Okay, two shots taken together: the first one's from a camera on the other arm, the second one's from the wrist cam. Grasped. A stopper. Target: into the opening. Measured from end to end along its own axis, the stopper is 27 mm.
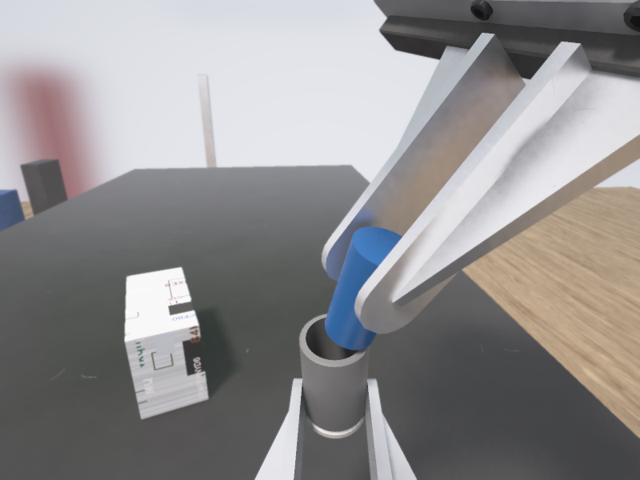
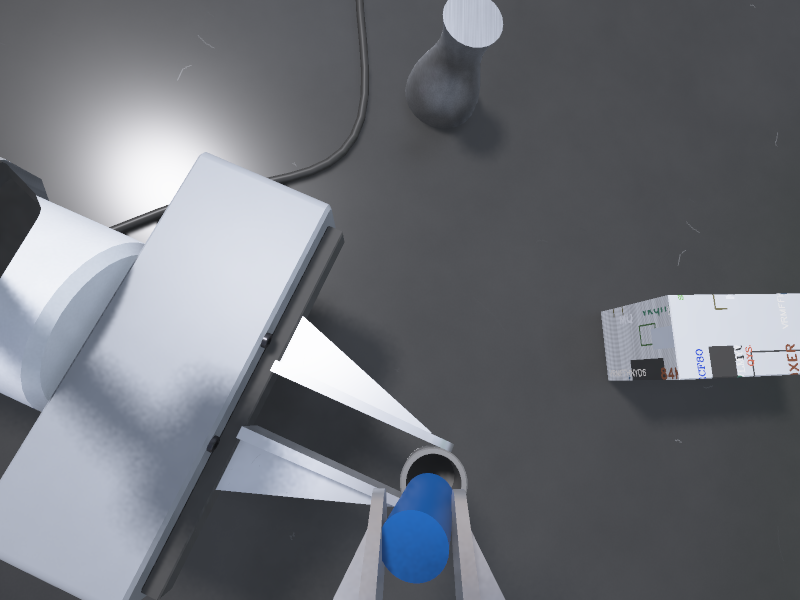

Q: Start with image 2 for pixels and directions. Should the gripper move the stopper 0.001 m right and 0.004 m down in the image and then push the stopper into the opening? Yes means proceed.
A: No. That move goes the wrong way. Tilt the stopper's back end 8° right and 13° up in the image, pivoting on its tip. Shift the stopper 0.001 m right and 0.004 m up in the image. Then slide it straight in.
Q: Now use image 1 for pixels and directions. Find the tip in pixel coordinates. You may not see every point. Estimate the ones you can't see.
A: [349, 328]
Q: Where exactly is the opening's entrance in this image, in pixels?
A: [334, 337]
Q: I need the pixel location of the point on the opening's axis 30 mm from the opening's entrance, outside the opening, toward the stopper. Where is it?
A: [333, 240]
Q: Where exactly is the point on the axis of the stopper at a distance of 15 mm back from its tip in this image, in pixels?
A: [367, 287]
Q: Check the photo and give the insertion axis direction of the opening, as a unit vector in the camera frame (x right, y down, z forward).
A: [0.03, 0.84, 0.55]
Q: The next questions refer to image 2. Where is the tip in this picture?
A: [429, 498]
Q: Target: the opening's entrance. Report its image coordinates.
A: [433, 482]
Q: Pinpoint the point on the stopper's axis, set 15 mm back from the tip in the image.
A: [421, 522]
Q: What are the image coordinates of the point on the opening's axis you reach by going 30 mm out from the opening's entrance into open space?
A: [437, 495]
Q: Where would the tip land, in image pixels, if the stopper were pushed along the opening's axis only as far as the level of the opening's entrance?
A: [429, 497]
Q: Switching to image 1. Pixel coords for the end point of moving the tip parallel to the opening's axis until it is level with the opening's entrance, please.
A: [349, 336]
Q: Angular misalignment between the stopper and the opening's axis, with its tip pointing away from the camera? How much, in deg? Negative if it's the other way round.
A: 2
